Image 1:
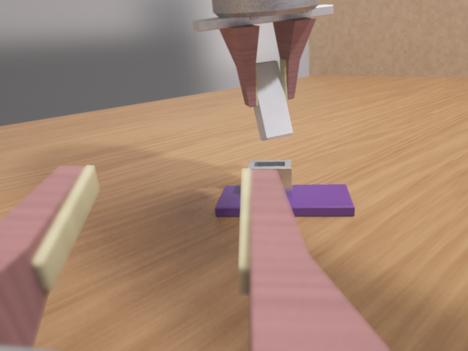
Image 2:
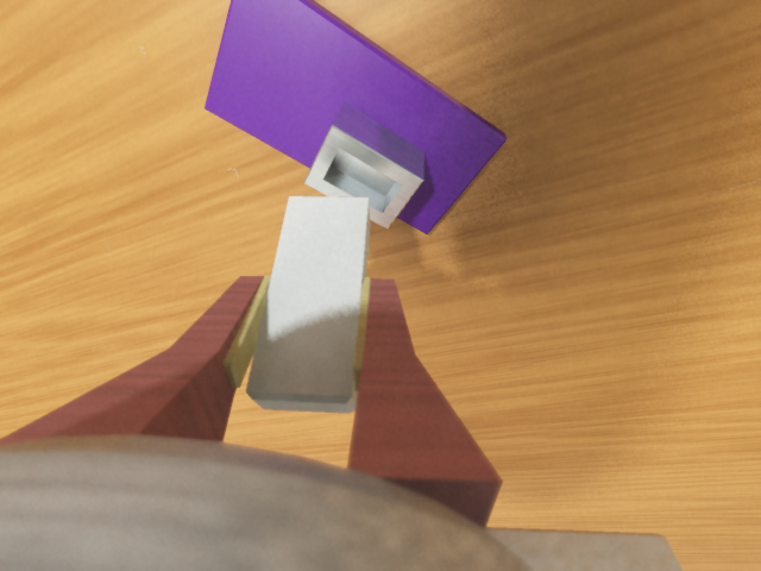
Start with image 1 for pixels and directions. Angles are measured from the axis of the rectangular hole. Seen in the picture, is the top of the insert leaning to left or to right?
left
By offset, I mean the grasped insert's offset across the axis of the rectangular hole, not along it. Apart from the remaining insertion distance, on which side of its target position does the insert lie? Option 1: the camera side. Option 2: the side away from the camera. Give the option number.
2
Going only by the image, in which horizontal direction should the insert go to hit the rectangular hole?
Leftward
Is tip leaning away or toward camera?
toward
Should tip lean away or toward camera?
away
